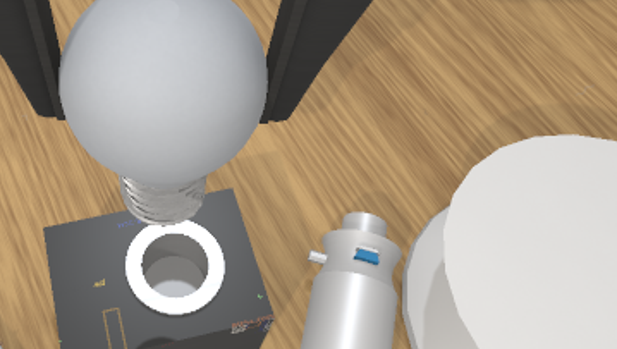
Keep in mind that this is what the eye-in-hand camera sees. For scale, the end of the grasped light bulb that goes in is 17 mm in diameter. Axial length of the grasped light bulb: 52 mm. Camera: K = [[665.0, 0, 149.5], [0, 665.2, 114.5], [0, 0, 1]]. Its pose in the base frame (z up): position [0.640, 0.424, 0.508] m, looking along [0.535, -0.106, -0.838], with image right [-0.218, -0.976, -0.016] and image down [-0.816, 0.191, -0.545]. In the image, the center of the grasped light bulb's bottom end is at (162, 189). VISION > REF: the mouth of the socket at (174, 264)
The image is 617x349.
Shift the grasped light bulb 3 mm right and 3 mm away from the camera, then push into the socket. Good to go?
Yes. It's already straight, so go ahead.
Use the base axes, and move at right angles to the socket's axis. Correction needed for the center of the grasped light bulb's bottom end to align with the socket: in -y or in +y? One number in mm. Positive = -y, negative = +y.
4
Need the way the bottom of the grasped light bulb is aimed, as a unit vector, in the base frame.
[0.00, 0.00, -1.00]
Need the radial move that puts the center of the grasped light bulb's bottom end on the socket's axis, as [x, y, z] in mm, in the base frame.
[2.3, -3.8, 0.0]
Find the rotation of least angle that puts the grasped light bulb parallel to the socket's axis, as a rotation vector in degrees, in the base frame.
[0, 0, 0]
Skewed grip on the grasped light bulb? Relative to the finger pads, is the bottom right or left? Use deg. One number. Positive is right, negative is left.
1
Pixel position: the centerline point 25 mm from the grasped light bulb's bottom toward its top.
(162, 121)
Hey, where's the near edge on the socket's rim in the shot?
(174, 297)
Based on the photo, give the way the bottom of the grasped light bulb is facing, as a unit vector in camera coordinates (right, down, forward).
[0.02, 0.55, 0.84]
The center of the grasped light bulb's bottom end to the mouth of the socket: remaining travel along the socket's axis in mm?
50 mm
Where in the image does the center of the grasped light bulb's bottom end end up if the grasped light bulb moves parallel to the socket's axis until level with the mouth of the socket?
(162, 275)
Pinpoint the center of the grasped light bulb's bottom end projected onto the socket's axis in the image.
(178, 175)
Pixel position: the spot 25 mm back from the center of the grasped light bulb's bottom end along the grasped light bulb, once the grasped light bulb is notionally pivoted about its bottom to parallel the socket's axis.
(162, 121)
